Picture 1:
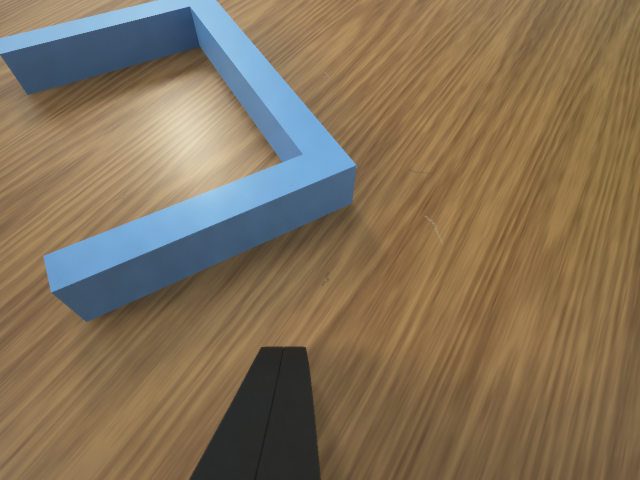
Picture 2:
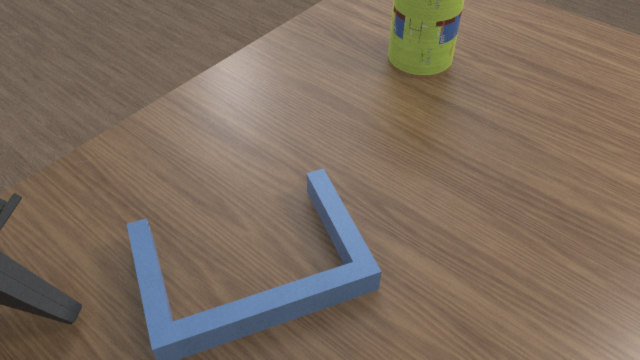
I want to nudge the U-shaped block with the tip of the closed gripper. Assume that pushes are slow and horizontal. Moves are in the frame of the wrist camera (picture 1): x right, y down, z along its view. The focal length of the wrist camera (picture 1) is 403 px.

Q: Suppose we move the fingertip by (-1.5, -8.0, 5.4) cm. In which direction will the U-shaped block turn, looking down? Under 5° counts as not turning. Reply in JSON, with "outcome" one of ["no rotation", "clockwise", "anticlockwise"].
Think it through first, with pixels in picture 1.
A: The push goes from (283, 351) to (260, 136).
In picture 1, it goes mostly up.
The center of mass is at (197, 103). Projected to the push's height, it's at (200, 112).
The push's line passes right of the center of mass.
Pushing up, right of the center of mass, turns it counterclockwise.
Answer: {"outcome": "anticlockwise"}

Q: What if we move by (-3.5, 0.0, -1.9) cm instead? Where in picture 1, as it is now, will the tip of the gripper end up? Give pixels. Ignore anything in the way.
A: (145, 371)
